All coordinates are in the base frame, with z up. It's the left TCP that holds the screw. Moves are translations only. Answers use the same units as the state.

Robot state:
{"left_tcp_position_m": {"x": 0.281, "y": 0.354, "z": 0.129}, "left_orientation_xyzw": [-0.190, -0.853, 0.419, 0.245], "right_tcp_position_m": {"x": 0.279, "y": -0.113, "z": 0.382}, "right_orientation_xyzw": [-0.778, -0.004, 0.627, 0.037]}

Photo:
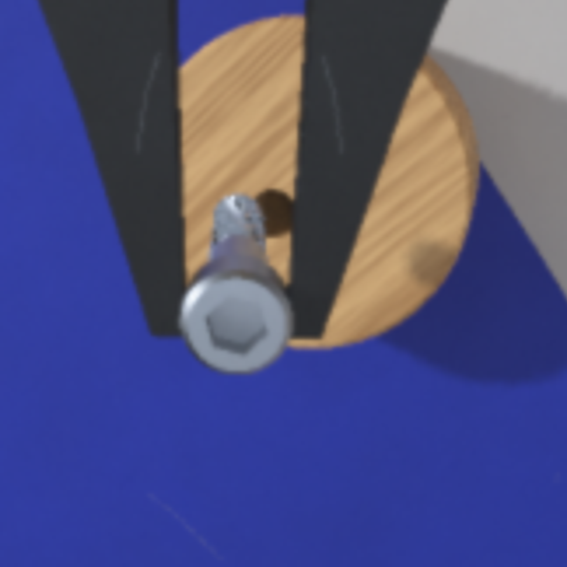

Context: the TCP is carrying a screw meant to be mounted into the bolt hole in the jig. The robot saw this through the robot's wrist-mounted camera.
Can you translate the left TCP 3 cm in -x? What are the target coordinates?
{"x": 0.251, "y": 0.354, "z": 0.129}

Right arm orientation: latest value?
[-0.778, -0.004, 0.627, 0.037]
